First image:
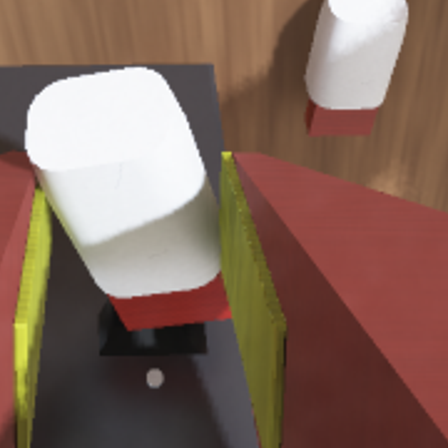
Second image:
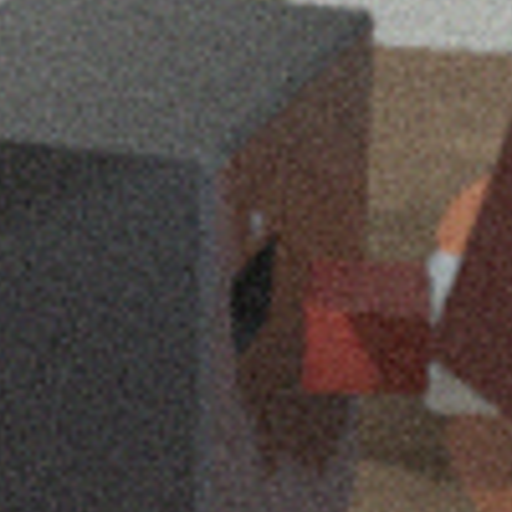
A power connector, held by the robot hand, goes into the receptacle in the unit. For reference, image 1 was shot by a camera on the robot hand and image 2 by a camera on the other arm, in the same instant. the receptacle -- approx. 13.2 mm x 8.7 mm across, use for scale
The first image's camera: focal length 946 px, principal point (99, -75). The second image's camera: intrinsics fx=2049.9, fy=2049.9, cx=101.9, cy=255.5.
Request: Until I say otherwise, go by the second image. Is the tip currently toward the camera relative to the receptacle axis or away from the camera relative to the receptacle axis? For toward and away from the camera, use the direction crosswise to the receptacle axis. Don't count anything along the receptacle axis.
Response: Toward

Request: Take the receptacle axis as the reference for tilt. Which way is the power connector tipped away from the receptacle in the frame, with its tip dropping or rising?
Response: dropping

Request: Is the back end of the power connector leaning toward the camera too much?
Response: No

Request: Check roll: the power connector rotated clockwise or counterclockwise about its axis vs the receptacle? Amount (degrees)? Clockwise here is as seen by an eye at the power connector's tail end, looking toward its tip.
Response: Clockwise, 1°
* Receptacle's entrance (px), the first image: (151, 320)
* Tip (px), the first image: (179, 291)
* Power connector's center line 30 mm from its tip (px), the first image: (114, 154)
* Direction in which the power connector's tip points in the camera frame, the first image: [0.27, 0.71, 0.65]
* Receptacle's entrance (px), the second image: (253, 298)
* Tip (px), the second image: (304, 328)
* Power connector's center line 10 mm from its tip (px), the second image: (417, 331)
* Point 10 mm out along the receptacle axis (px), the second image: (358, 313)
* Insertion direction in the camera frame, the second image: [-0.93, -0.13, 0.35]
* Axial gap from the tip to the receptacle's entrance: 5.9 mm
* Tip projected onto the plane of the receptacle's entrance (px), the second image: (242, 318)
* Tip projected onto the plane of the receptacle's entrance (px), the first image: (176, 314)

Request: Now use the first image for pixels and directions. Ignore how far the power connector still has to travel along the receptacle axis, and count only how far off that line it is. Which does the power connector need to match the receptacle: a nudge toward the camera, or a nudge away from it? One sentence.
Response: It needs a nudge toward the camera.

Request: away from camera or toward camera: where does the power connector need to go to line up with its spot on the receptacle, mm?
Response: toward camera, 1.2 mm

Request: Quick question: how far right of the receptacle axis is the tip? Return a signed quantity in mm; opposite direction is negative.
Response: 3.1
